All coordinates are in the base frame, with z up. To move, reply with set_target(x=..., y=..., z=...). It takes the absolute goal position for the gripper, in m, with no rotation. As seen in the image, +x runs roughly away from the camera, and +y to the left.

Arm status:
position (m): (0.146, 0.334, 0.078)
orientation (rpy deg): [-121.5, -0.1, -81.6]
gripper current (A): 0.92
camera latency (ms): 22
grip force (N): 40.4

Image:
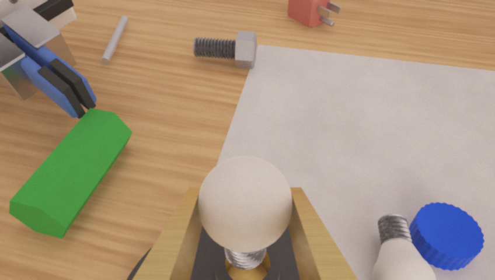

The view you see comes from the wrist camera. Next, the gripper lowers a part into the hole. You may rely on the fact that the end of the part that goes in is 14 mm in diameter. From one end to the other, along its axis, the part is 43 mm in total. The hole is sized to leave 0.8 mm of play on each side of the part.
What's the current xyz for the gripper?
(0.146, 0.334, 0.078)
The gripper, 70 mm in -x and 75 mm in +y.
set_target(x=0.076, y=0.409, z=0.078)
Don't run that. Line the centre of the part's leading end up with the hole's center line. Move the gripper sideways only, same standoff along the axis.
set_target(x=0.145, y=0.333, z=0.078)
